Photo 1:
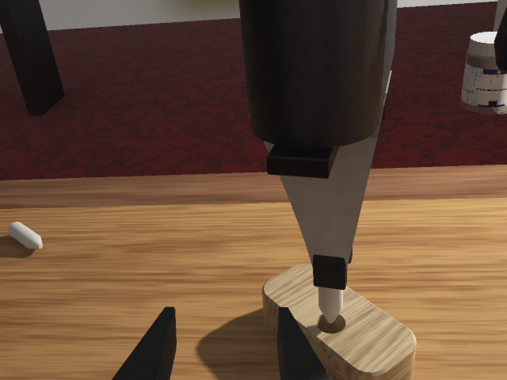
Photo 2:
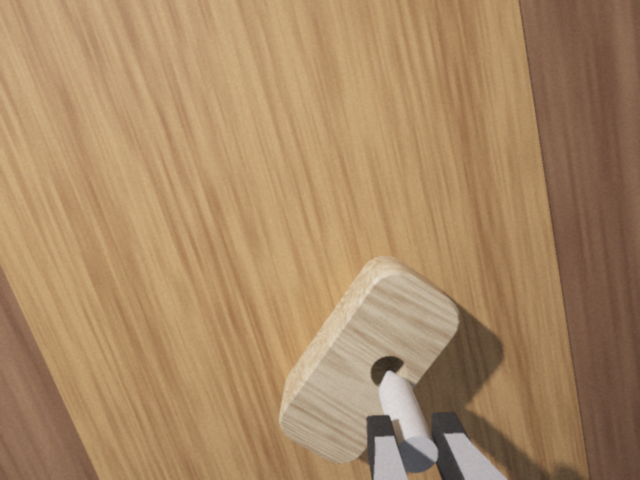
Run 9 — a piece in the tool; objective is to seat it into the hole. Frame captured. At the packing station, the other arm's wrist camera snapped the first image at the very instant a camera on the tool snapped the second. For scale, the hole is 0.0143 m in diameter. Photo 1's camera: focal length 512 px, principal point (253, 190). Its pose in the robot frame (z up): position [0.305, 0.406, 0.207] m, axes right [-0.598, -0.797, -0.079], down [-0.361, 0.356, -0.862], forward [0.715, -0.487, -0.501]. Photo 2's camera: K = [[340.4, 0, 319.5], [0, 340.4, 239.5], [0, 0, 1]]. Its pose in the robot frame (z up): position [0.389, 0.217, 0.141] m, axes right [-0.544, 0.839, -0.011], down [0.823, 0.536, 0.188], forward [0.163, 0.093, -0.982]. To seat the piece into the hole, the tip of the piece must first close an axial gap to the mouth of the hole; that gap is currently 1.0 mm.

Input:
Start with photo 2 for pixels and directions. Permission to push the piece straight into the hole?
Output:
Yes. It's lined up and straight, so slide it straight in.
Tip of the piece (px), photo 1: (330, 321)
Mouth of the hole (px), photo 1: (330, 322)
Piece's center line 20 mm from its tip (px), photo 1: (330, 289)
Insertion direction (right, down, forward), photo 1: [0.08, 0.86, 0.50]
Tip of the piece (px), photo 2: (389, 374)
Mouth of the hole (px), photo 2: (389, 372)
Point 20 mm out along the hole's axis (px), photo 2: (400, 408)
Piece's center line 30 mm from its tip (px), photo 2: (409, 433)
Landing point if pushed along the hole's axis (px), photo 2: (389, 372)
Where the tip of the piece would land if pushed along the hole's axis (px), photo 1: (330, 322)
